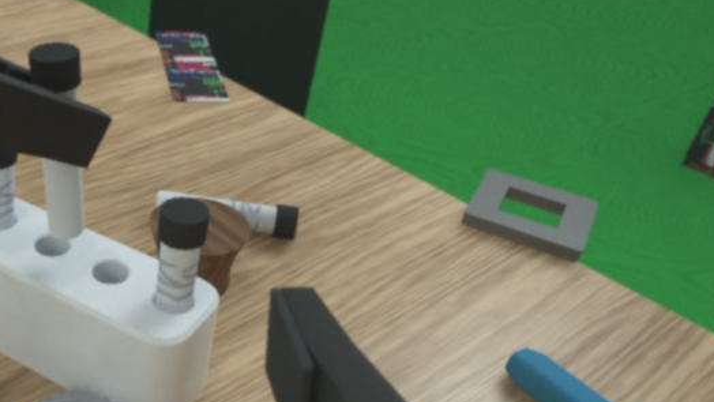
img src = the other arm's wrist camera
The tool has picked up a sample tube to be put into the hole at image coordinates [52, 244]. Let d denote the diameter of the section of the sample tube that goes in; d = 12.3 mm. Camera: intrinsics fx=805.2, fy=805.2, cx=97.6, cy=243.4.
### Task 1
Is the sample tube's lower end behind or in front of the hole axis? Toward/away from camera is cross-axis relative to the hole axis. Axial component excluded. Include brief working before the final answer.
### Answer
Tip at (66, 230), hole at (52, 244)
Gap along the axis ≈ 12.2 mm
Pushed straight in, it lands at (66, 259)
Its miss has a component of 14.4 px toward the viewer
Scale that way ≈ 1.69 px/mm
Offset = 14.4 / 1.69 = 8.5 mm
=> in front

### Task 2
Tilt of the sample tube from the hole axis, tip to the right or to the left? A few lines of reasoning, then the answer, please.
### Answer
Tip at (66, 230)
50 mm back along its center line: (57, 94)
If it were straight, that would be at (70, 95)
The difference has a component of 13.0 px to the left
At about 3.3 px/mm, that's 13.0 / 3.3 = 3.9 mm
Its top leans asin(3.9 / 50) = 4° that way, so its tip points to the right
=> right

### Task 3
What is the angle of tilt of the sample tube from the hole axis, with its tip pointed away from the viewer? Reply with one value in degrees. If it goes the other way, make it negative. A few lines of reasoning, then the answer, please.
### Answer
Tip at (66, 230)
50 mm back along its center line: (57, 94)
If it were straight, that would be at (70, 95)
The difference has a component of 0.7 px away from the viewer
At about 1.44 px/mm, that's 0.7 / 1.44 = 0.5 mm
Its top leans asin(0.5 / 50) = 1° that way, so its tip points toward the viewer
=> -1

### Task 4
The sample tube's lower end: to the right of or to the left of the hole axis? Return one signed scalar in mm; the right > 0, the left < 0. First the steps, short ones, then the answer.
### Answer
Tip at (66, 230), hole at (52, 244)
Gap along the axis ≈ 12.2 mm
Pushed straight in, it lands at (66, 259)
Its miss has a component of 14.2 px to the right
Scale that way ≈ 2.84 px/mm
Offset = 14.2 / 2.84 = 5.0 mm
=> 5.0

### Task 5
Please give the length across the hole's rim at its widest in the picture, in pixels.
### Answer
36

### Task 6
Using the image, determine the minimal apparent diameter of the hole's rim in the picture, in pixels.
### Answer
21

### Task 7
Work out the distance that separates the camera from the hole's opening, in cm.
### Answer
28.8 cm

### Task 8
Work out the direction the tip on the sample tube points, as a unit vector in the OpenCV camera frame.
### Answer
[0.04, 0.81, 0.58]
